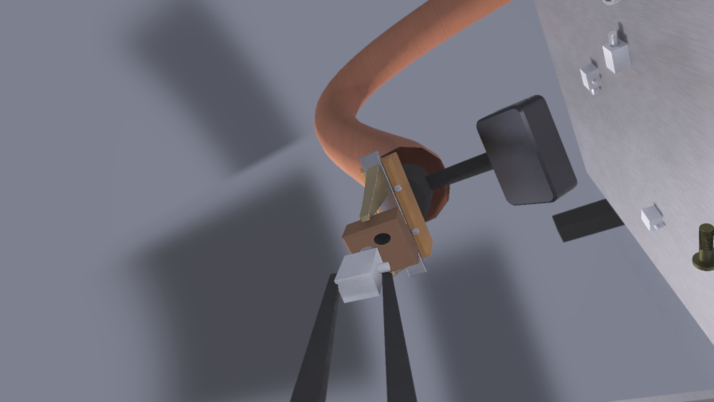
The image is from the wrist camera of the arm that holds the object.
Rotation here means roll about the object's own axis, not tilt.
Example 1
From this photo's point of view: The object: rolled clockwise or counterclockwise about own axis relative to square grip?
Counterclockwise
